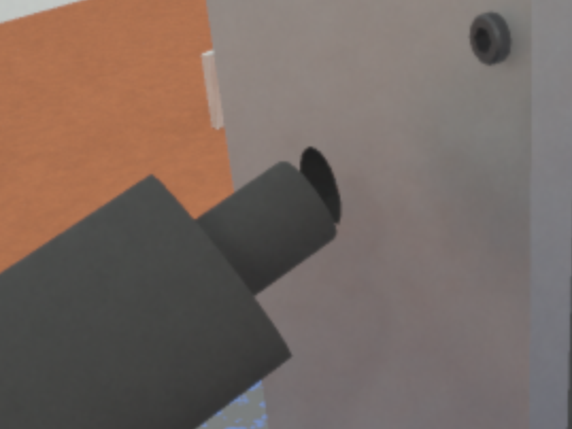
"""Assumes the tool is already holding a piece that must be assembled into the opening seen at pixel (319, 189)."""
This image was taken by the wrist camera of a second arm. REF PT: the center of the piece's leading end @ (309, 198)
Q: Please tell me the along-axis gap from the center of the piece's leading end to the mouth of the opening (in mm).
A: 11.7 mm

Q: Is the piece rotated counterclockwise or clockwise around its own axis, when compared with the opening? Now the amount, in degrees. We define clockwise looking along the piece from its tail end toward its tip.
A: clockwise, 24.0°

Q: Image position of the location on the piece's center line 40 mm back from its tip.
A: (13, 406)

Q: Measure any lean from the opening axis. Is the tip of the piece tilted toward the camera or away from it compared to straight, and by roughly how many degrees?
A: Toward the camera, 10.1°

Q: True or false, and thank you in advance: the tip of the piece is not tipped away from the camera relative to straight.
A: True

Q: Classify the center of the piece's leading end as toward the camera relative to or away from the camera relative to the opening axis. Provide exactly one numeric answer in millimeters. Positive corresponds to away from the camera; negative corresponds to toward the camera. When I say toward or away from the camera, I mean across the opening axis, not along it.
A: -23.2

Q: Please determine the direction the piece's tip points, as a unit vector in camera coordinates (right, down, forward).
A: [0.78, -0.57, 0.25]

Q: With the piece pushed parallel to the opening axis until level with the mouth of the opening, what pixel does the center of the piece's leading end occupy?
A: (392, 174)

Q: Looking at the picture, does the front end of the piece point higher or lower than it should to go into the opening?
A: higher

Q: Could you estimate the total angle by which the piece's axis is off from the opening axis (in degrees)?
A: 20.9°
